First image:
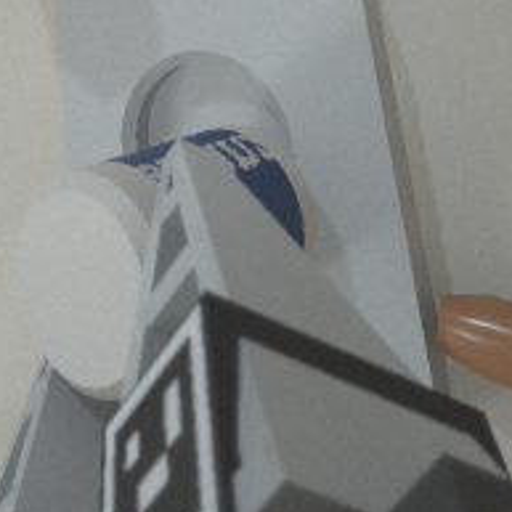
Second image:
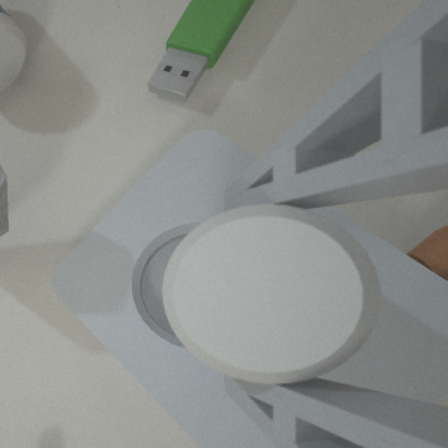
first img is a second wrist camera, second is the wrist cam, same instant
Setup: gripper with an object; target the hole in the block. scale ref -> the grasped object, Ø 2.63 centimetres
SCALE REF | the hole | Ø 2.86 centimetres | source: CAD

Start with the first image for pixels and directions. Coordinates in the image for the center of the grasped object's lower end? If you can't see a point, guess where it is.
(250, 207)
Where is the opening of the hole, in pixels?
(203, 147)
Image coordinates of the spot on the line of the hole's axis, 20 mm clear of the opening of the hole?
(152, 175)
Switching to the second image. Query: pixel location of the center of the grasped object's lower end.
(259, 286)
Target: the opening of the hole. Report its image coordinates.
(199, 285)
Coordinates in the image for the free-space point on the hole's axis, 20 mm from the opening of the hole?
(204, 274)
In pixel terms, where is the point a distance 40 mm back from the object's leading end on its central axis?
(257, 293)
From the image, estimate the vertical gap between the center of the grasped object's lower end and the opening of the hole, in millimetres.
2.5 mm
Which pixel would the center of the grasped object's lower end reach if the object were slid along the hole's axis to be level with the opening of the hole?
(257, 287)
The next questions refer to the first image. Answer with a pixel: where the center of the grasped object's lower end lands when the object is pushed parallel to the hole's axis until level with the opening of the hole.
(255, 203)
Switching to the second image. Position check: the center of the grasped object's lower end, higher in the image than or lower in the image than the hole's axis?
lower
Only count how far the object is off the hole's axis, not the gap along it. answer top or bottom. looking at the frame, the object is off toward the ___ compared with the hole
bottom
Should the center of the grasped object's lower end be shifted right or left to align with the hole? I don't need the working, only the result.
left
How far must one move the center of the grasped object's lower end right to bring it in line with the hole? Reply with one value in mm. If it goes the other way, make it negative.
-12.1
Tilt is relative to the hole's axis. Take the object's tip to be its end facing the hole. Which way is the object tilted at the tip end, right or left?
Right
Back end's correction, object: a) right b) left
a
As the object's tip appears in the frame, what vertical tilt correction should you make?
Tip tilted down
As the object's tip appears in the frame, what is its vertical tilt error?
Tip tilted up
